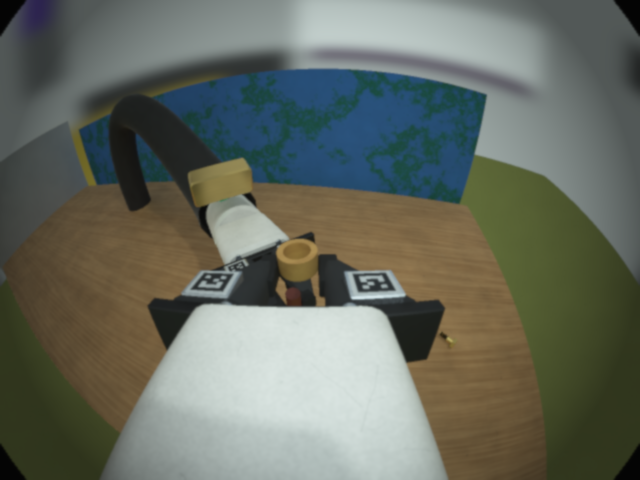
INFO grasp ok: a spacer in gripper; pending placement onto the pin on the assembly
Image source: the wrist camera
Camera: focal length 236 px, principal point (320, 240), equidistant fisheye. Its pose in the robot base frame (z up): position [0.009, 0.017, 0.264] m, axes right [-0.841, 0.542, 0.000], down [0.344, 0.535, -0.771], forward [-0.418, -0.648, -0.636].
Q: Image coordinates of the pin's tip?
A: (292, 293)

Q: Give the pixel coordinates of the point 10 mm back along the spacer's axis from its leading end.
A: (297, 252)

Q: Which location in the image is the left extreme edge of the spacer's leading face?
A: (279, 270)

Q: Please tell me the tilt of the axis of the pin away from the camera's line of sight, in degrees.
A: 38°

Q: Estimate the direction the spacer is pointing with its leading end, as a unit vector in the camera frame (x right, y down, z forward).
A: [0.04, 0.82, 0.57]

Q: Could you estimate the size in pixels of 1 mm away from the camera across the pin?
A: 1.4

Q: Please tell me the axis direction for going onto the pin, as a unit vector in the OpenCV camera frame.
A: [-0.01, 0.77, 0.63]

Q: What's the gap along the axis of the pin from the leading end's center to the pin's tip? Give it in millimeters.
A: 24.9 mm

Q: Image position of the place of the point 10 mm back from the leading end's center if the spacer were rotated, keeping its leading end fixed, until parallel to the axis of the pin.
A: (297, 253)

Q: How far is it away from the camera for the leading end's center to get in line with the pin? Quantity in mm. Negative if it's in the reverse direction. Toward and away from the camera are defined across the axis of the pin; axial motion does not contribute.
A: 4.2

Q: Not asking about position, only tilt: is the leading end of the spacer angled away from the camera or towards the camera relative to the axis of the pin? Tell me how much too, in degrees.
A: Towards, 5°

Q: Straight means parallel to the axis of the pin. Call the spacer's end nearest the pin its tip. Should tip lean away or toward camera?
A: away

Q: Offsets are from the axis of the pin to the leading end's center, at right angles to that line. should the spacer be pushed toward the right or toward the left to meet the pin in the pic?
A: toward the left

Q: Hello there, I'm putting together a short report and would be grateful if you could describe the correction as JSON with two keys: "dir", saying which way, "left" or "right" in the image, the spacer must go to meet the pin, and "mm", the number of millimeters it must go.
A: {"dir": "left", "mm": 4.7}

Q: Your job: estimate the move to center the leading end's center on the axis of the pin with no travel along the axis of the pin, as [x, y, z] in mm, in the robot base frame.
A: [2.5, -5.7, 0.0]

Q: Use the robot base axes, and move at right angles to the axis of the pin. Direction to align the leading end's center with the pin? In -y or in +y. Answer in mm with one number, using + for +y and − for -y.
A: -5.7

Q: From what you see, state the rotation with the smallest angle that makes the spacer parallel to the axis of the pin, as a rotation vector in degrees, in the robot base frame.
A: [-5, 0, 0]

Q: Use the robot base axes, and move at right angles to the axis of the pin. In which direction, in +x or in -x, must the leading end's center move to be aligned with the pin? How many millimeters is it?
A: +x, 2.5 mm

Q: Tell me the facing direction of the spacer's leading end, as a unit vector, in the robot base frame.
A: [0.02, 0.09, -1.00]
